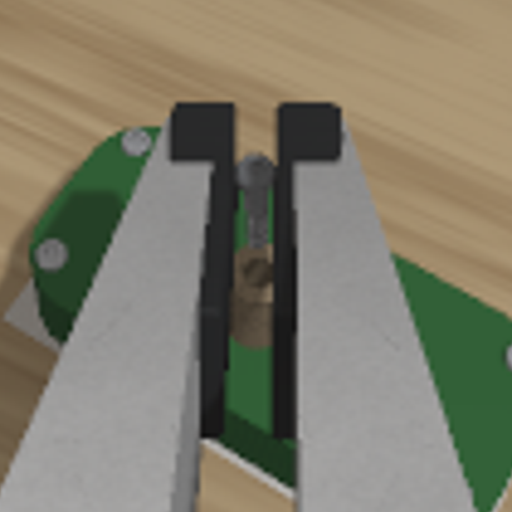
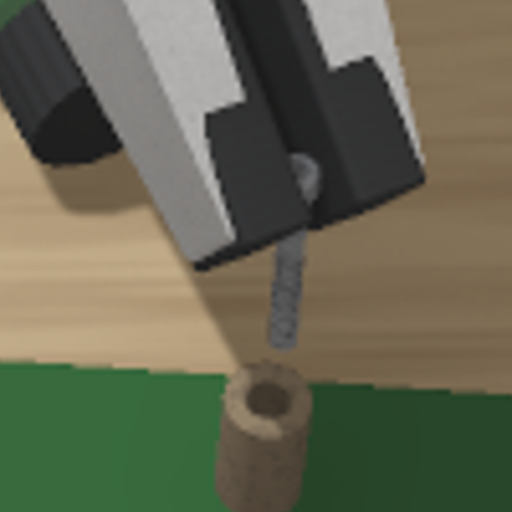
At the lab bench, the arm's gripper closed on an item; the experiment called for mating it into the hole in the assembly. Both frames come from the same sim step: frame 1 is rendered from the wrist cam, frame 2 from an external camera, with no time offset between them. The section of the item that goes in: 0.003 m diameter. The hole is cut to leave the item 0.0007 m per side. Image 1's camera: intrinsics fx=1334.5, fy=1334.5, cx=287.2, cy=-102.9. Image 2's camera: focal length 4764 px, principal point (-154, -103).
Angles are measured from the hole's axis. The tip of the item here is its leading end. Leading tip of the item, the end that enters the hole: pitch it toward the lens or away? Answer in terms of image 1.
Toward the lens

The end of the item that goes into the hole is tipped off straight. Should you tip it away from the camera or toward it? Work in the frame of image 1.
toward

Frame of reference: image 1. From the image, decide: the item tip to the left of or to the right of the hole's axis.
Left

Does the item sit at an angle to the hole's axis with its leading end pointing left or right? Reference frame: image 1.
Right

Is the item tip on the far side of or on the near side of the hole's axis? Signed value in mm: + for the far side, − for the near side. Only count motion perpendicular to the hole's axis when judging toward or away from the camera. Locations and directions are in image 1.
0
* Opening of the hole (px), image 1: (260, 270)
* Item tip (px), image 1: (257, 238)
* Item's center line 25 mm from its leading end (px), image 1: (255, 171)
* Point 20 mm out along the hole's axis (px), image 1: (268, 203)
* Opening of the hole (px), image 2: (268, 397)
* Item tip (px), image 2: (282, 340)
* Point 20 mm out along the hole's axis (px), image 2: (282, 289)
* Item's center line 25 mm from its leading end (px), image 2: (296, 170)
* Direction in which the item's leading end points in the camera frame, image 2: [0.01, 0.72, 0.69]
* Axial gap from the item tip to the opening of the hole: 10 mm
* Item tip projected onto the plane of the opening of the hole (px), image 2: (275, 394)
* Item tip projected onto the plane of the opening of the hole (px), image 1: (254, 271)

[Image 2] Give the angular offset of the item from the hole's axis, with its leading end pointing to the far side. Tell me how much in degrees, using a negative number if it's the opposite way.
-8

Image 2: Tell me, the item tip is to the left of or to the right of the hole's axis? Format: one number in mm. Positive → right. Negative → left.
1
